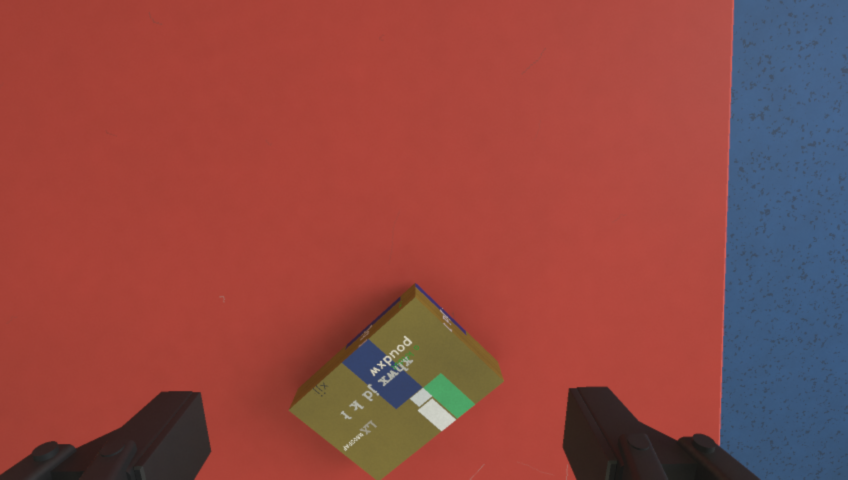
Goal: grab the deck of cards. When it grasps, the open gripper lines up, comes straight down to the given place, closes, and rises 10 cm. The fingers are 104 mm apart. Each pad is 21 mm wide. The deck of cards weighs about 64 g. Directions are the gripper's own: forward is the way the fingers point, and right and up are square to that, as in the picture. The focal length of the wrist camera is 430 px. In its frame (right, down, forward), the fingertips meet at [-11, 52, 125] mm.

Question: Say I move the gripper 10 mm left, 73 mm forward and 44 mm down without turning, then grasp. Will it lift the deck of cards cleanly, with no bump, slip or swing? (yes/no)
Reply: no
